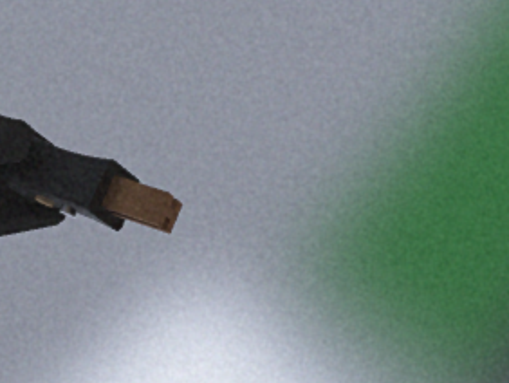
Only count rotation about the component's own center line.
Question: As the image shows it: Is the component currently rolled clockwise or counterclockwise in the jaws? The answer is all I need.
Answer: Counterclockwise
